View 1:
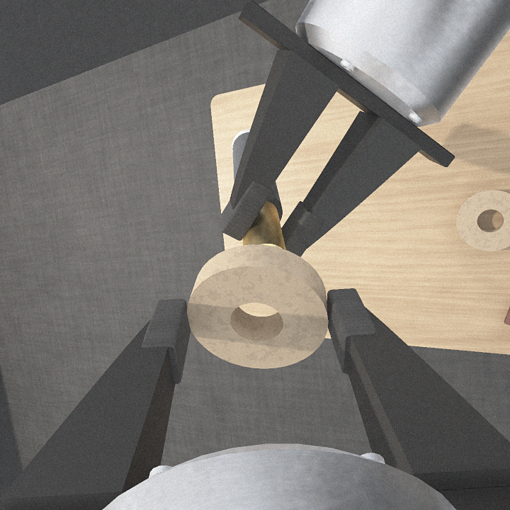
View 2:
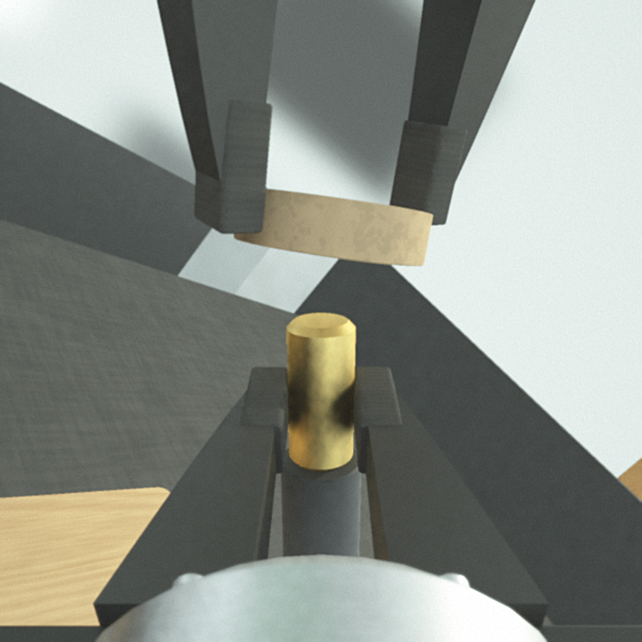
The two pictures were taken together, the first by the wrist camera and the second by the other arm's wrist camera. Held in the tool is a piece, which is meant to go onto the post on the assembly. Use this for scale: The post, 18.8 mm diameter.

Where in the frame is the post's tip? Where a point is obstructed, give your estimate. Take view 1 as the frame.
(266, 264)

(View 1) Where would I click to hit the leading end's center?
(259, 298)

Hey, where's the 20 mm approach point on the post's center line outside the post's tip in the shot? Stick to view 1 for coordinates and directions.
(271, 296)

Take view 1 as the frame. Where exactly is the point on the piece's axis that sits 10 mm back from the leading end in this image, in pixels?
(257, 316)

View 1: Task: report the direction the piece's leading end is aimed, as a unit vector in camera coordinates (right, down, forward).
[0.10, -0.58, 0.81]

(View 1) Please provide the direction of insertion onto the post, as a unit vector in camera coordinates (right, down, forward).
[-0.06, -0.59, 0.81]

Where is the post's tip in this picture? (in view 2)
(320, 320)

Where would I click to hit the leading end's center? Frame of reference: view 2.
(328, 250)

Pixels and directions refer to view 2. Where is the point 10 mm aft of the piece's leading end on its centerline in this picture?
(334, 213)

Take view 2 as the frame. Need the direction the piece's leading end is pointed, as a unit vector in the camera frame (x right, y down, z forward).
[-0.14, 0.97, 0.19]

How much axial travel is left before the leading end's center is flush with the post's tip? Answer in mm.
18 mm

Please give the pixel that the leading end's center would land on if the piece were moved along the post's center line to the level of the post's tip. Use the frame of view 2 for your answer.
(328, 315)

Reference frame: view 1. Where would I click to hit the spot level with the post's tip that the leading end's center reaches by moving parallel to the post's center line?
(256, 269)

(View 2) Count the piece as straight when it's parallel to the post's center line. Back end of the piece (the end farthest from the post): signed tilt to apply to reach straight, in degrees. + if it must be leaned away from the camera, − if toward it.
-5°

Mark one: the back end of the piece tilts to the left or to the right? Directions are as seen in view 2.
right

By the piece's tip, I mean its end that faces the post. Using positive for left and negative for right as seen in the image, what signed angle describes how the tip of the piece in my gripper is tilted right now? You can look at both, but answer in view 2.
8°

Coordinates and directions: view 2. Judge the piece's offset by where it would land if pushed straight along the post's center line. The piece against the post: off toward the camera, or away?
away

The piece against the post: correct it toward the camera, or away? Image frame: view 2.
toward the camera

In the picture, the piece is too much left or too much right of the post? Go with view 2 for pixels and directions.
Too much right

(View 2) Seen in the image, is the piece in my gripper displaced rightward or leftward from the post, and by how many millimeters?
Rightward, 2 mm
